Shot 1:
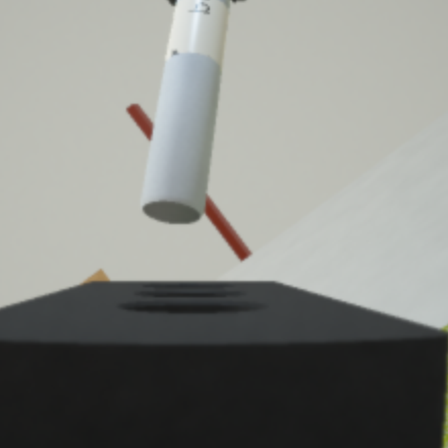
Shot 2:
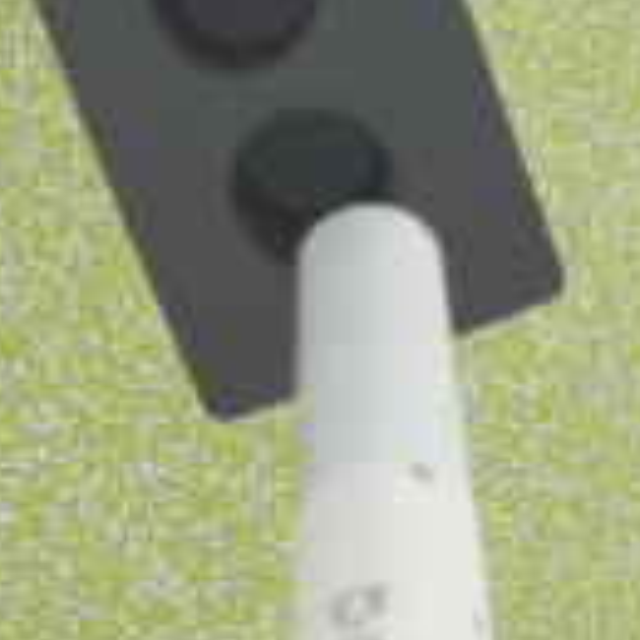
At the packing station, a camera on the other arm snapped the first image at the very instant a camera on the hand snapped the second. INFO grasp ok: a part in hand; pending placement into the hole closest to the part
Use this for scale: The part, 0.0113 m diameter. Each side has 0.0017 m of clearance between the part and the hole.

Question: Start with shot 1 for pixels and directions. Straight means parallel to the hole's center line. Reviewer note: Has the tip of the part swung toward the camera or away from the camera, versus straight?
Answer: The tip has swung 19° toward the camera.
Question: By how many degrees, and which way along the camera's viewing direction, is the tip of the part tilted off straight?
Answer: 19° toward the camera
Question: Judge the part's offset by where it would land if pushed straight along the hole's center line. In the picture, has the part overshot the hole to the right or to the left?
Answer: It has overshot to the left.
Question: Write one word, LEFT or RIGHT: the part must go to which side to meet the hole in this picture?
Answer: RIGHT
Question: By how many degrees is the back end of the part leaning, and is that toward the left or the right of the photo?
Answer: 8°, toward the right.
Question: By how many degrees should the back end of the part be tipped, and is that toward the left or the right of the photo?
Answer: 8°, toward the left.
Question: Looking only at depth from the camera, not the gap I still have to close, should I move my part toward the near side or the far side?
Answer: Toward the near side.
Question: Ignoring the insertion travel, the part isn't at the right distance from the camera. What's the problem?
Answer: It's too far from the camera.
